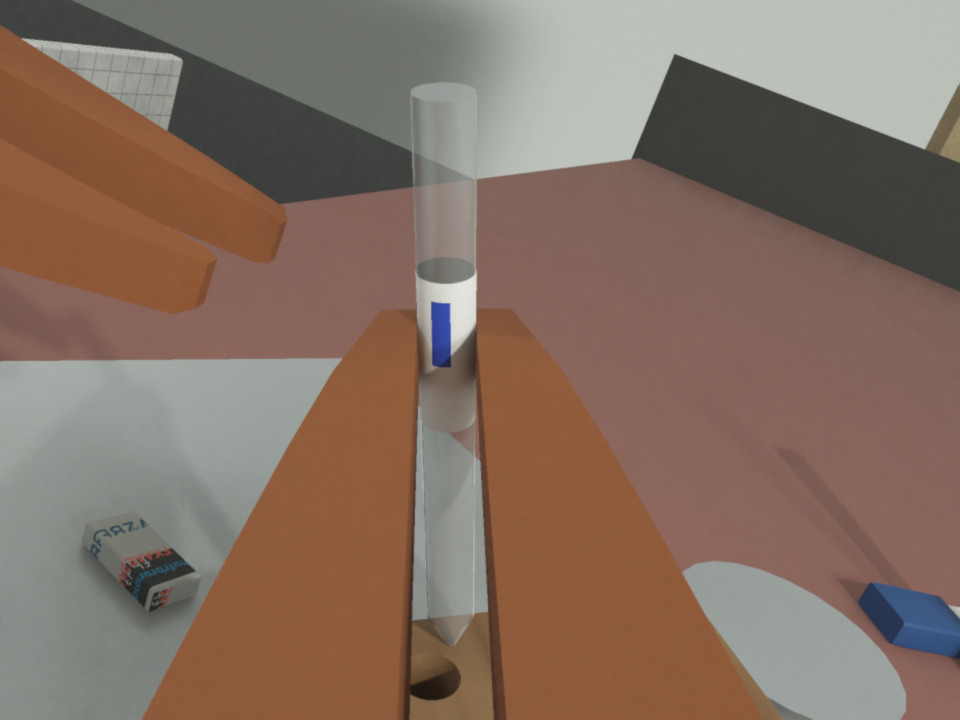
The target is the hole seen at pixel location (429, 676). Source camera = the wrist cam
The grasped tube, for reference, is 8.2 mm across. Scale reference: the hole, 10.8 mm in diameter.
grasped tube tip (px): x=450, y=641
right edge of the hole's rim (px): x=460, y=681
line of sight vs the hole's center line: 45.7°
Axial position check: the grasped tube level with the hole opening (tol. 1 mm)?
yes
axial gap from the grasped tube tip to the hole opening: 0 mm
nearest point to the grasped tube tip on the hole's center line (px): x=429, y=674
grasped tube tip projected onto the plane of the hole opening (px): x=450, y=643
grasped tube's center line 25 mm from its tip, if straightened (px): x=469, y=526
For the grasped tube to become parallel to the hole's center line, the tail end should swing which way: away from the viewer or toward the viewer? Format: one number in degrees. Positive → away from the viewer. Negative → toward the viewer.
6.5
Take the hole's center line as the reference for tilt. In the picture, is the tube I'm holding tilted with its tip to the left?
No
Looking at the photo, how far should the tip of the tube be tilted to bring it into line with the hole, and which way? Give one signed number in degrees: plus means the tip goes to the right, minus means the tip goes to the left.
-7.0°
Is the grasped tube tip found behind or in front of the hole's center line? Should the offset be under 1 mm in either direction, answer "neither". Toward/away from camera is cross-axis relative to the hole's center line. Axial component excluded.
behind
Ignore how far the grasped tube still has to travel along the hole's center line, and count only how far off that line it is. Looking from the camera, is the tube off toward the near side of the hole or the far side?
Far side
